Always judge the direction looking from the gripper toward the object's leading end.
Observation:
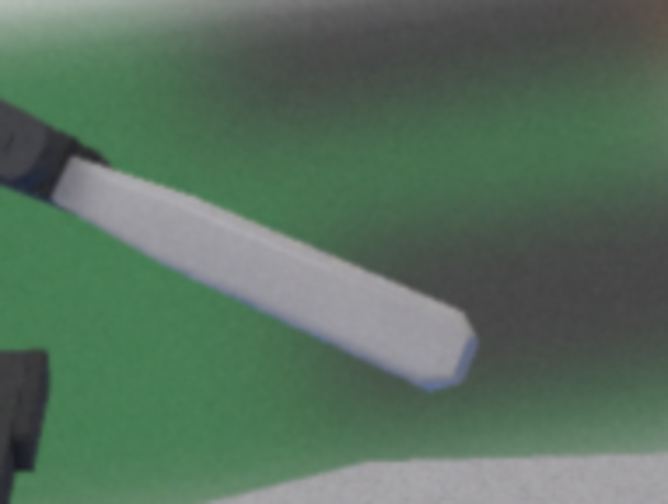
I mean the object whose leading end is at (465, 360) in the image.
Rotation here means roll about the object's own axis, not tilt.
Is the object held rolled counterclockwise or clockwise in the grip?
Clockwise
